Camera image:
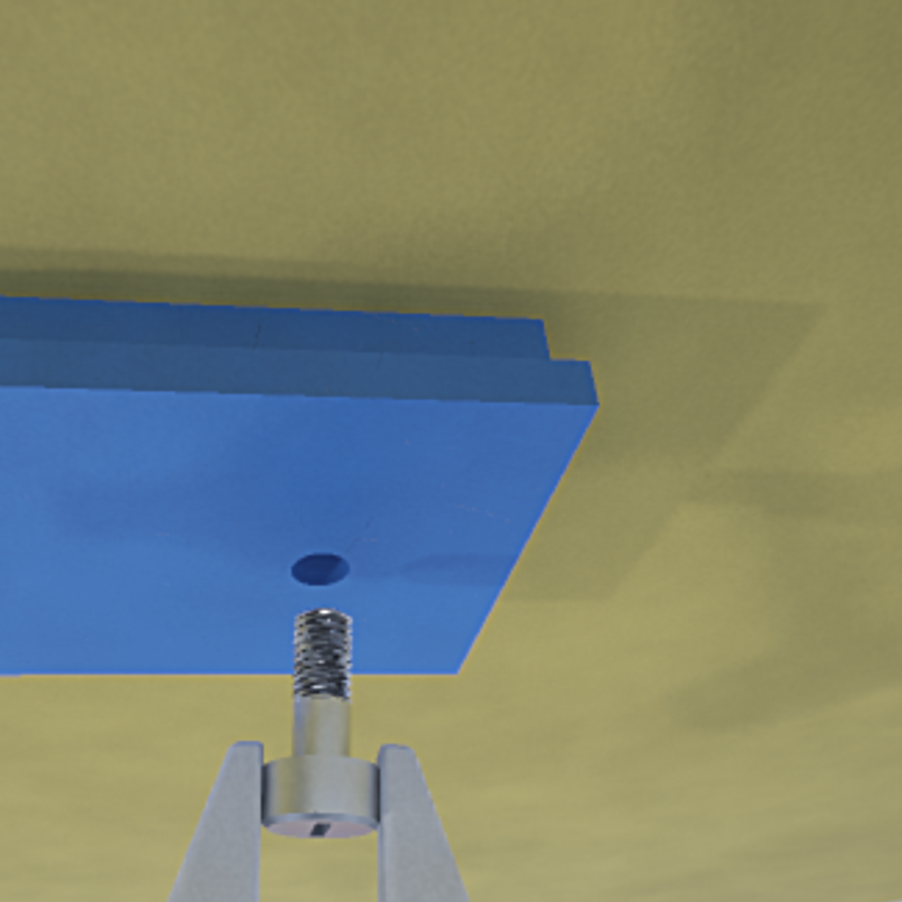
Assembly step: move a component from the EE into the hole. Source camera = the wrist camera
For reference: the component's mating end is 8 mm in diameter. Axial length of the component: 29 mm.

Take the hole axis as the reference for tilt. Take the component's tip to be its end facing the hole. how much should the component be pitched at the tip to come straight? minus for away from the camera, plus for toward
-7°
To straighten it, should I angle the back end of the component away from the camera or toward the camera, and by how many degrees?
Toward the camera, 7 degrees
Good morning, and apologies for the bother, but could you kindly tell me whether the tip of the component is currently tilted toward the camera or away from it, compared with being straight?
Toward
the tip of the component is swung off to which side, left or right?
right
